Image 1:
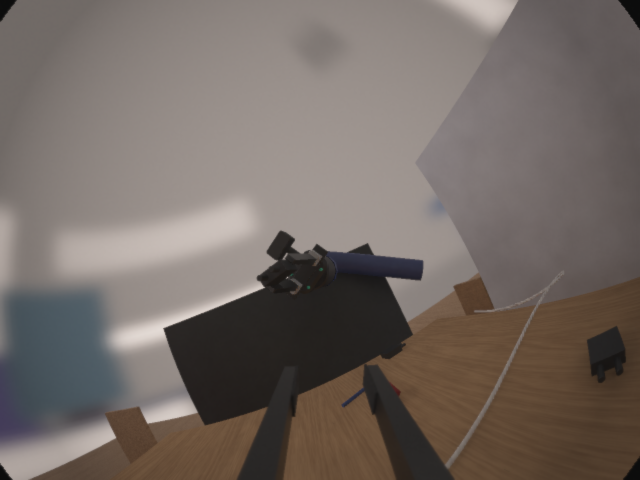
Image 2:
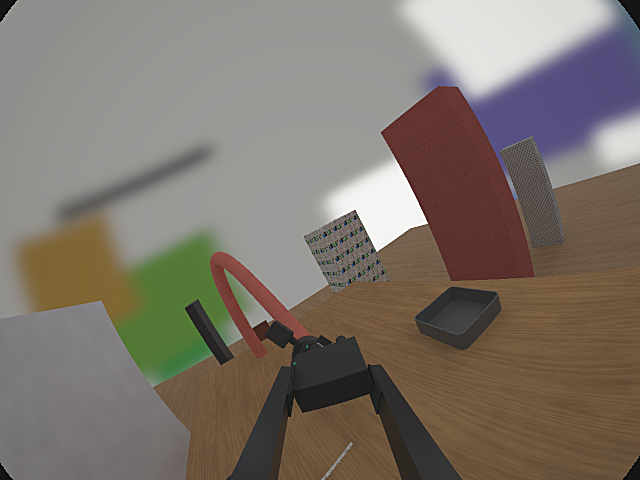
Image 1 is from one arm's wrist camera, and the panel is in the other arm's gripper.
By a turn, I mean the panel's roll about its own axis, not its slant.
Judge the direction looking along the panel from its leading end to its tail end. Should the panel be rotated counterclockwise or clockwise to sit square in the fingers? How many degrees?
counterclockwise, 19.4°
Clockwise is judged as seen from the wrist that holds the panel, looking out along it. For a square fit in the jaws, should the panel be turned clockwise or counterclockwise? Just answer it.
clockwise
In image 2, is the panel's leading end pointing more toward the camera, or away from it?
away
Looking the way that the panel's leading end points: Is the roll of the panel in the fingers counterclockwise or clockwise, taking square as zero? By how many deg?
counterclockwise, 19.4°
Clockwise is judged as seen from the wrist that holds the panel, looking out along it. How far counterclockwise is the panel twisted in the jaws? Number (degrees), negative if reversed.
19.4
